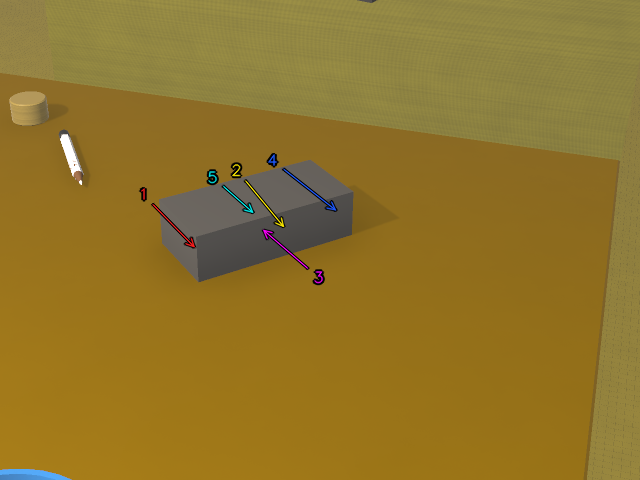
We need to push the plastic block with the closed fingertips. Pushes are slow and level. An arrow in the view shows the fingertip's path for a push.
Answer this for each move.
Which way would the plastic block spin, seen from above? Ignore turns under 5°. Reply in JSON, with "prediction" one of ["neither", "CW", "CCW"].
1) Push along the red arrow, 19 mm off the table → {"prediction": "CCW"}
